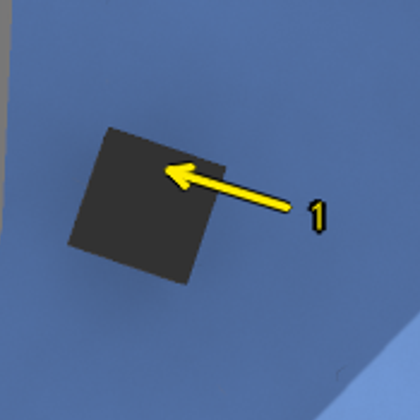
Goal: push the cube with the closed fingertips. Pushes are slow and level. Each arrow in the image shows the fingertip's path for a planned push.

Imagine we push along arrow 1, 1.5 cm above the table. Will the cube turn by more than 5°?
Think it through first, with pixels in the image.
The push goes from [286, 207] to [170, 170].
In the image, it goes mostly left.
The center of mass is at [143, 207].
The push's line passes above the center of mass.
Pushing left, above the center of mass, turns it counterclockwise.
Answer: Yes.
